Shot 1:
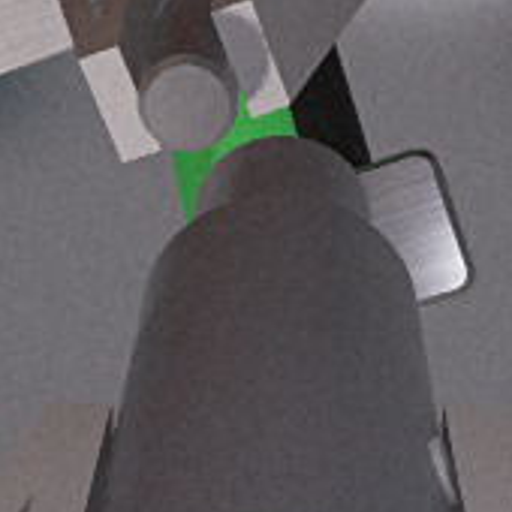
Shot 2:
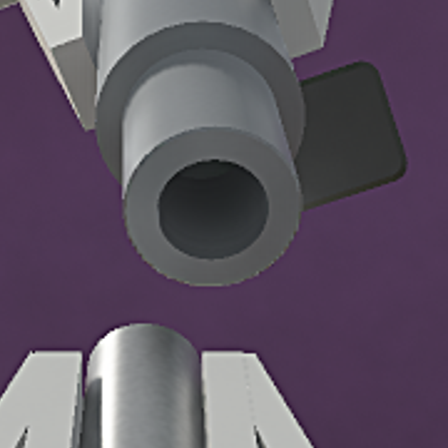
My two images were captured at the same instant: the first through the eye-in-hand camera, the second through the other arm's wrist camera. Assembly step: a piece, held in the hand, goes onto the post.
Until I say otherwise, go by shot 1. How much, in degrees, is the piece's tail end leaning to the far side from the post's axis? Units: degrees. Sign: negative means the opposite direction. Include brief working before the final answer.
If it were straight, the piece would be seen about 21° from end-on
It's seen about 24° from end-on
Its tail end leans 24 - 21 = 3° to the far side, so its leading end points to the near side
Answer: 3

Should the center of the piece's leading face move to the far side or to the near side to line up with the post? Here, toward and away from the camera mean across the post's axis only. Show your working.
Shot 1: leading end at x=282, y=217, post at x=187, y=106
Shot 2: leading end at x=212, y=210, post at x=144, y=368
Let g be the gap along the axis, d the offset away from shot 1's camera, and s the offset to the right in shot 1
s ≈ 10.2 mm
In shot 1 it looks 8.9 mm out along the axis: 0.29 g + 0.95 d - 0.11 s = 8.9
In shot 2 it looks 15.3 mm out along the axis: 0.53 g + 0.76 d + 0.37 s = 15.3
Solving: g = 11.8 mm, d = 7.0 mm
Answer: Near side

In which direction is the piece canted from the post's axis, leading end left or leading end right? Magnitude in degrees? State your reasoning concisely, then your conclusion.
Leading end at x=282, y=217
30 mm back along its center line: x=279, y=371
If it were straight, that would be at x=285, y=354
The difference has a component of 4.4 px left
At about 12.61 px/mm, that's 4.4 / 12.61 = 0.3 mm
Its tail end leans asin(0.3 / 30) = 1° that way, so its leading end points right
Answer: 1° right
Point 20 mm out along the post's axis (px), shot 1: x=175, y=170
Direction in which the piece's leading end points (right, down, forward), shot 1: [-0.02, -0.44, 0.90]
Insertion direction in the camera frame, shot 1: [-0.04, -0.39, 0.92]
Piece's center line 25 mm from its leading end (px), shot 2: x=198, y=111
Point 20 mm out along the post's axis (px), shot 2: x=147, y=268
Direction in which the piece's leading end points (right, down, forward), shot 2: [0.02, 0.48, -0.88]
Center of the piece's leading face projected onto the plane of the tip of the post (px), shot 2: x=217, y=265
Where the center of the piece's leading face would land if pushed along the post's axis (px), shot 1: x=281, y=177
